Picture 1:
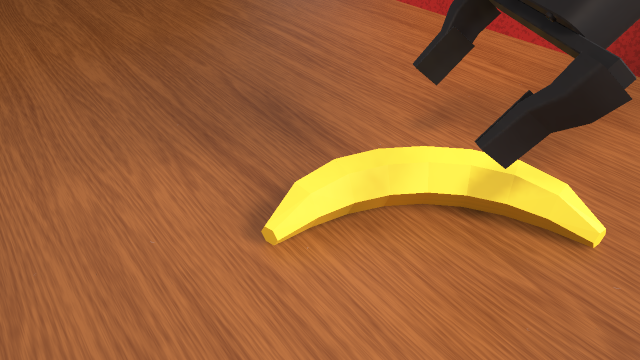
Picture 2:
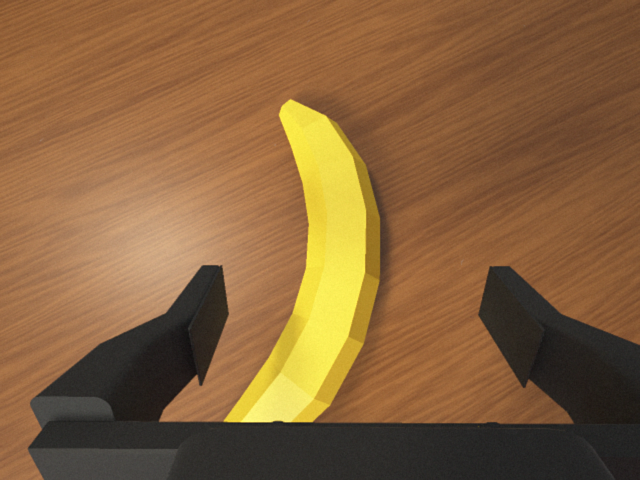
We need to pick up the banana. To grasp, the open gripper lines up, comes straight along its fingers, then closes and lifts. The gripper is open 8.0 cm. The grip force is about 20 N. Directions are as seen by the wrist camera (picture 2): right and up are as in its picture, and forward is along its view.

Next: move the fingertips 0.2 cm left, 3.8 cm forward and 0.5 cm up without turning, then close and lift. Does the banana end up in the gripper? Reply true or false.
true

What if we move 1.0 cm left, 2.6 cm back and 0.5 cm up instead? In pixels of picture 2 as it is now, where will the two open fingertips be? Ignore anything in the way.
[154, 285] and [490, 286]

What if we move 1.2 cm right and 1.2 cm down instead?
[263, 327] and [520, 329]

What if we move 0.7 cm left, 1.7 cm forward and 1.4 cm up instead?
[219, 243] and [443, 244]

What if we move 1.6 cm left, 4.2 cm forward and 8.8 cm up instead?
[213, 69] and [401, 69]

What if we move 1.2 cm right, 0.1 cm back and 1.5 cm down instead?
[265, 337] and [524, 338]

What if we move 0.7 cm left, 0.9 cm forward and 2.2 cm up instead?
[213, 222] and [451, 222]

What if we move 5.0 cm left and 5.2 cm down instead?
[64, 455] and [321, 457]
